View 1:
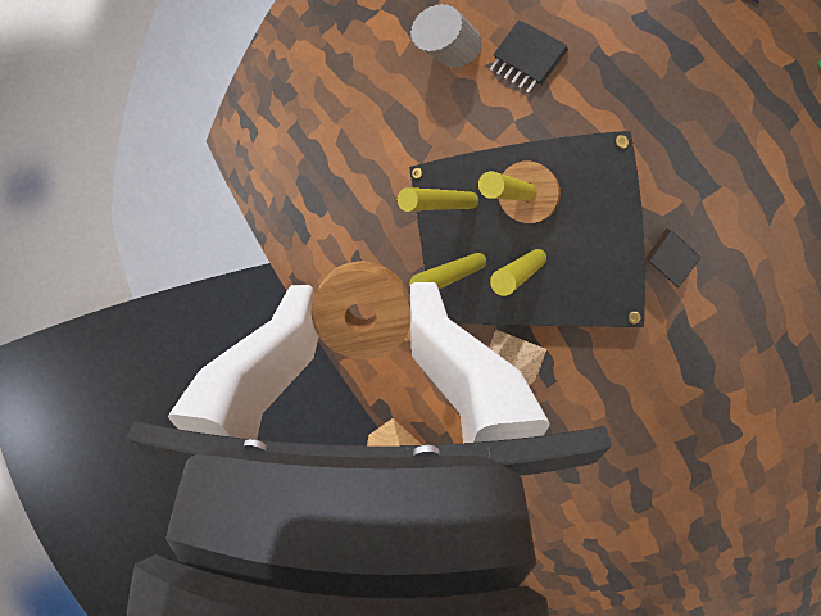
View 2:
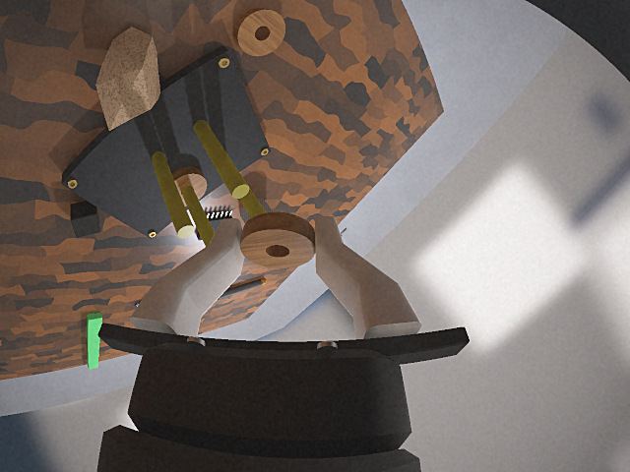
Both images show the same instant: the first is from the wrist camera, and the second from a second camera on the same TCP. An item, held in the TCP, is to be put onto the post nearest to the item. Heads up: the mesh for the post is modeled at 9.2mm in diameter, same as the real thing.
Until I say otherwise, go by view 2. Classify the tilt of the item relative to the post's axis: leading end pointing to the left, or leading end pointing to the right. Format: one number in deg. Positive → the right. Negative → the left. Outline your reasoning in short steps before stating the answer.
Leading end at [278, 234]
10 mm back along its center line: [277, 255]
If it were straight, that would be at [291, 252]
The difference has a component of 12.7 px to the left
At about 2.45 px/mm, that's 12.7 / 2.45 = 5.2 mm
Its rear end leans asin(5.2 / 10) = 31° that way, so its leading end points to the right
Answer: 31
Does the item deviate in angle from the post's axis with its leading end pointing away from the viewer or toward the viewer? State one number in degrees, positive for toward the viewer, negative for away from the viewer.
-15
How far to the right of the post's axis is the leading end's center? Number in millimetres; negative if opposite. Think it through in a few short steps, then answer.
Leading end at [278, 234], post at [240, 191]
Gap along the axis ≈ 30.2 mm
Pushed straight on, it lands at [247, 187]
Its miss has a component of 7.5 px to the right
Scale that way ≈ 2.09 px/mm
Offset = 7.5 / 2.09 = 3.6 mm
Answer: 3.6
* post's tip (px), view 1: [419, 285]
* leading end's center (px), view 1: [363, 305]
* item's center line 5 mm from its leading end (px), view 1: [361, 312]
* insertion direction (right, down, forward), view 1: [0.53, -0.27, 0.80]
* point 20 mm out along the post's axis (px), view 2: [260, 221]
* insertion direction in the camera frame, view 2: [-0.57, -0.75, 0.35]
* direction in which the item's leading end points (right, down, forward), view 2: [-0.02, -0.83, 0.56]
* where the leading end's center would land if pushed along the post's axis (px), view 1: [412, 285]
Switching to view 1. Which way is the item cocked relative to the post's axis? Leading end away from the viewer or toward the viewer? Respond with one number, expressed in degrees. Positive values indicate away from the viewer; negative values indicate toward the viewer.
27
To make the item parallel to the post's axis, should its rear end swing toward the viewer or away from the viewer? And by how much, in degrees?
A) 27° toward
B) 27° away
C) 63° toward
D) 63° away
B
